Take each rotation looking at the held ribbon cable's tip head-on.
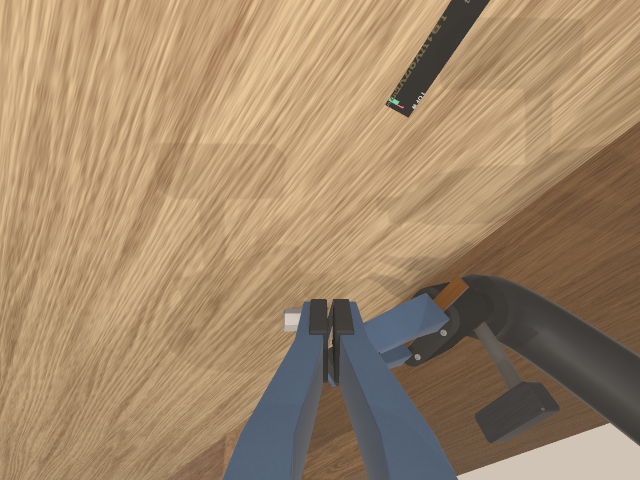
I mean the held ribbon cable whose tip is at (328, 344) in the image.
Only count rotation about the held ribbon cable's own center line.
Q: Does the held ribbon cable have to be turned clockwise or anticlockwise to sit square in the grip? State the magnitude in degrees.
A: clockwise, 15°
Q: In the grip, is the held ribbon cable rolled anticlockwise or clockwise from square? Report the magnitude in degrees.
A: anticlockwise, 15°
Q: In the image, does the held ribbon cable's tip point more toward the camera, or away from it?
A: away
